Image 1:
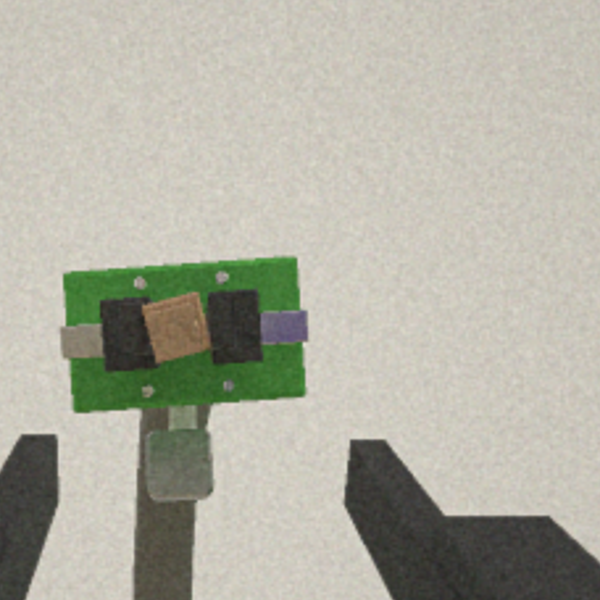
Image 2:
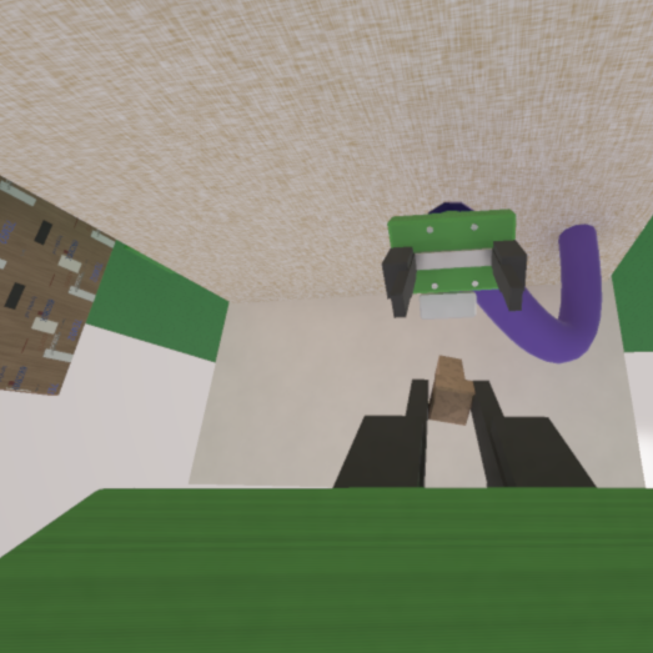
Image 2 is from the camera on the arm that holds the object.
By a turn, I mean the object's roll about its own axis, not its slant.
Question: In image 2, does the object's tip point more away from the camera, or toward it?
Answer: Away
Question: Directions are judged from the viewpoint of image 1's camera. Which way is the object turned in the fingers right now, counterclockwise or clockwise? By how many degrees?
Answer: 11° counterclockwise
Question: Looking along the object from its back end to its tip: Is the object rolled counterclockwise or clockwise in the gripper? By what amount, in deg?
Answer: 11° clockwise
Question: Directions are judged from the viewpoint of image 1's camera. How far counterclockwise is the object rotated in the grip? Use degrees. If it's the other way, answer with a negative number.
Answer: 11
